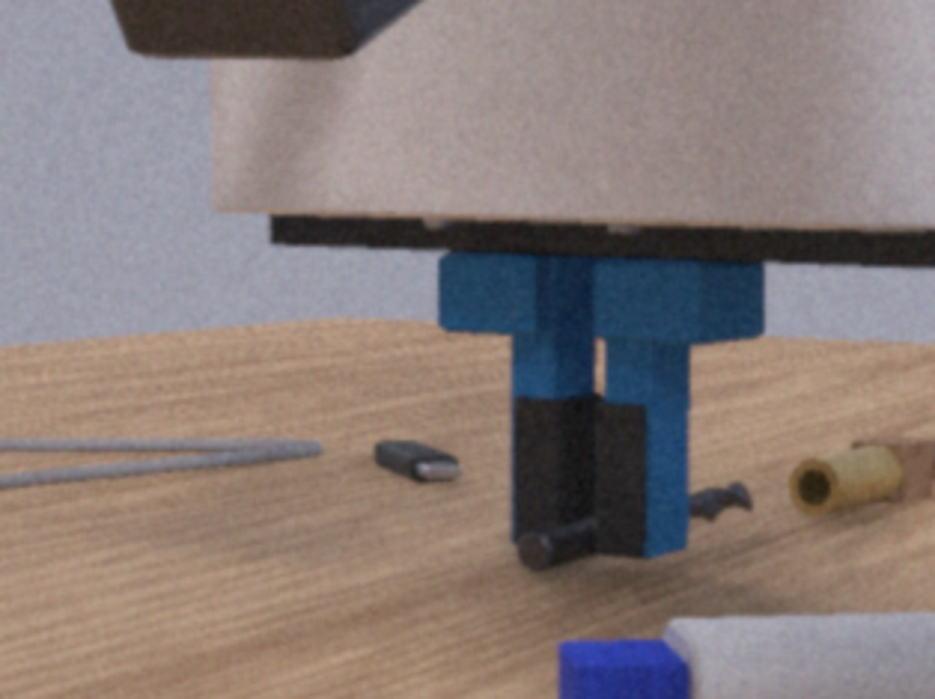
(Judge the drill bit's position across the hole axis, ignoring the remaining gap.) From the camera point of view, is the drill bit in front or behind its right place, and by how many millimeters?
Behind, 4.6 mm

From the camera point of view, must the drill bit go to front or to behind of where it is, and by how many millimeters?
To front, 4.6 mm

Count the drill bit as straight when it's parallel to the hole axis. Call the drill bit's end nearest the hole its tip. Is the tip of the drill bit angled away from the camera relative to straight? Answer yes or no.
yes

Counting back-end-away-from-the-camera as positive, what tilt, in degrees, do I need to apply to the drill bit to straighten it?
3 degrees

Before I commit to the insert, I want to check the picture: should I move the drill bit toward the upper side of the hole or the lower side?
Move it toward the lower side in the picture.

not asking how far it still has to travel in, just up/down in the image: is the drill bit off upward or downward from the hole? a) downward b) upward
b
